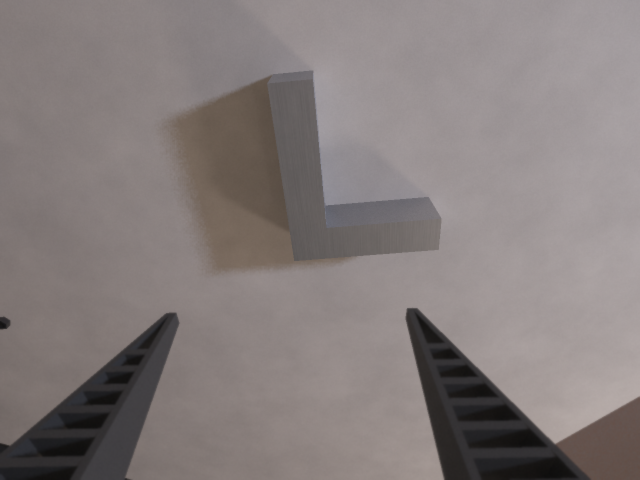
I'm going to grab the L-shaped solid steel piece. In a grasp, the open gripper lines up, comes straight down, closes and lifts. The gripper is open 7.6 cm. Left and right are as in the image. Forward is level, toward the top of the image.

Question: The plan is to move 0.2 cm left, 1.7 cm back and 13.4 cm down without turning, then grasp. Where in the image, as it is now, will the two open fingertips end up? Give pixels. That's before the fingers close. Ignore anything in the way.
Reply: [244, 193] and [359, 191]

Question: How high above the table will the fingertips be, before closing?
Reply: 1.1 cm

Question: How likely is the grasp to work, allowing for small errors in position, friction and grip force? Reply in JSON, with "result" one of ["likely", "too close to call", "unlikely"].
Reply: {"result": "likely"}

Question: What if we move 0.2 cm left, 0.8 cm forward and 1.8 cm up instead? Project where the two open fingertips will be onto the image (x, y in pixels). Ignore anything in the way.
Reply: [143, 342] and [415, 337]

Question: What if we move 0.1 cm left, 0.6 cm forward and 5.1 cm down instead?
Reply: [209, 226] and [381, 222]
